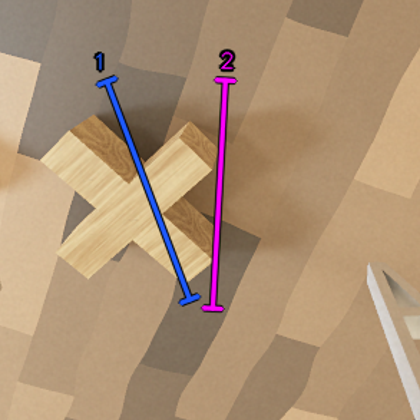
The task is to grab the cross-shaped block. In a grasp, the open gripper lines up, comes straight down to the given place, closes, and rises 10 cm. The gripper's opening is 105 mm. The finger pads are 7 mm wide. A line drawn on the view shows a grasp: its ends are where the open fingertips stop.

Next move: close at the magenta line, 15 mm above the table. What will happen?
A finger catches its edge, and pushes it aside.
